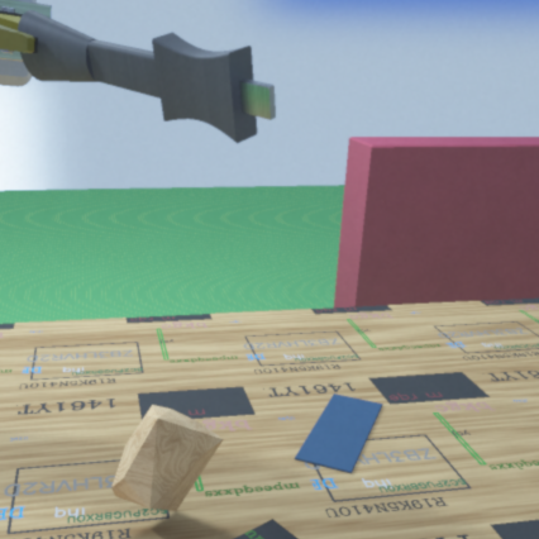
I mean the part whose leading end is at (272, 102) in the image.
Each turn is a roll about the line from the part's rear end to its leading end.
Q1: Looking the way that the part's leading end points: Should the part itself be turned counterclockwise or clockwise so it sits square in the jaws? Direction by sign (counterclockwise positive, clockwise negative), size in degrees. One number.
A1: 20
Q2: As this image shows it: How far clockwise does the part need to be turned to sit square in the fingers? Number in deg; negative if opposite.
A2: 20
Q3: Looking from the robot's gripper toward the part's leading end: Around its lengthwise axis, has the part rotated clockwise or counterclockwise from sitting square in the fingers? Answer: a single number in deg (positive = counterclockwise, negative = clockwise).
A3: -20
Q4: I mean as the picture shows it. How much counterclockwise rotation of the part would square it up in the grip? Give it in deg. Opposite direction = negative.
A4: -20
